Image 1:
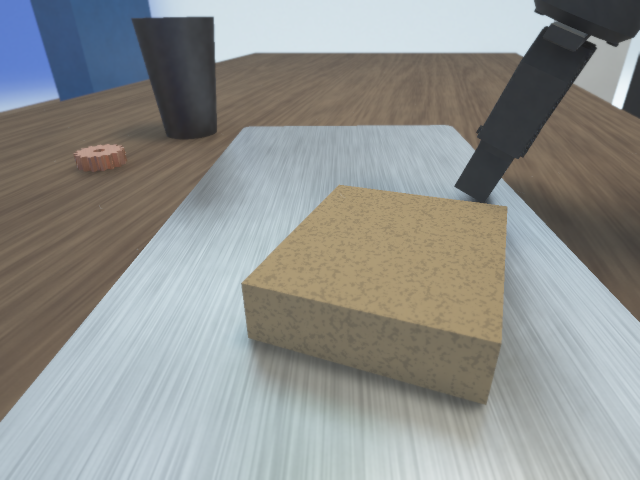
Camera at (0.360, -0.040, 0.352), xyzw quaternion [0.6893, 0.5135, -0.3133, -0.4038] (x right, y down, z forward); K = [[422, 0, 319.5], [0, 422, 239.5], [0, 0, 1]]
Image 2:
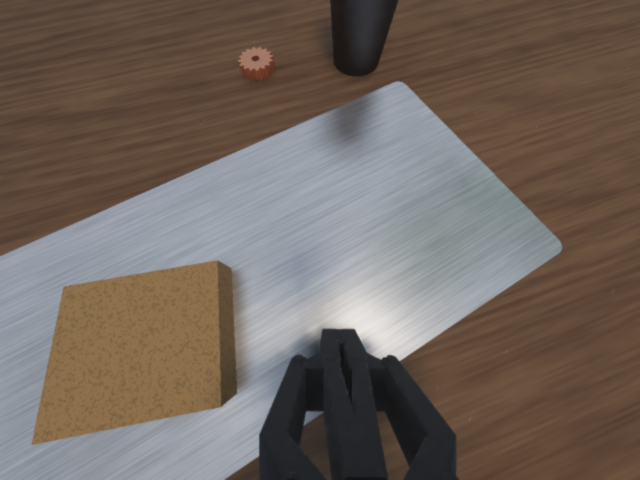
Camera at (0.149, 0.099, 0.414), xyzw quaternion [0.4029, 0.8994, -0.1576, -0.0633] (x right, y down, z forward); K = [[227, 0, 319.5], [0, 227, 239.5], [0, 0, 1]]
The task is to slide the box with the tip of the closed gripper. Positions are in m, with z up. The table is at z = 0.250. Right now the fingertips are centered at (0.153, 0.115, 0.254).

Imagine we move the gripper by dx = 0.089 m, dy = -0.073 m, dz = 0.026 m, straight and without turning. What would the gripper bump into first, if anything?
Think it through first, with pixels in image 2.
Path of the gripper's tip: (338, 343) to (121, 385)
Height above the table: 0.004 m to 0.030 m
After 0.055 m, a finger hits the box at (220, 390).
Answer: The box
